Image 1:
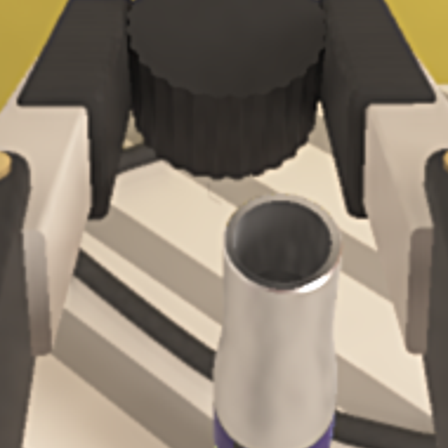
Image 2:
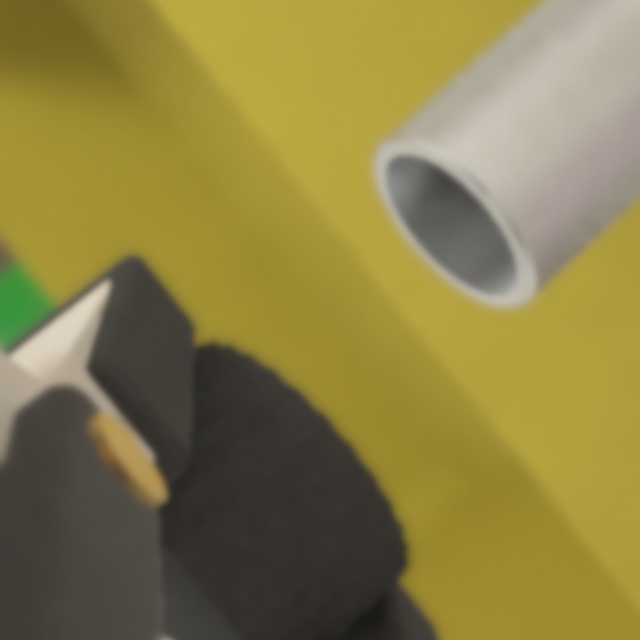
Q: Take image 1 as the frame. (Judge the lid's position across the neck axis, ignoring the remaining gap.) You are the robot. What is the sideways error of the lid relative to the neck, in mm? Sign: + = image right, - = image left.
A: -7.3 mm
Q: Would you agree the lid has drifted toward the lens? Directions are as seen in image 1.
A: No
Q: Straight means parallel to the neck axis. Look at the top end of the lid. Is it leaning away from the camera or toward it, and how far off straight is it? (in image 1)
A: Toward the camera, 2 degrees
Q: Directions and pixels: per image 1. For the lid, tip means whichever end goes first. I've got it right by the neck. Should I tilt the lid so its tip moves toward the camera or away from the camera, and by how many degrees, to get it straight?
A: Tip toward the camera, 2°
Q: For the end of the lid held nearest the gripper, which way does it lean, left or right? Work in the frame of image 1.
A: right
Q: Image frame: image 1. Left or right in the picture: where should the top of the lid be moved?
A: Left
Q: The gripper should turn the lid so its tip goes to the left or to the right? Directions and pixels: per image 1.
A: So the tip goes to the right.
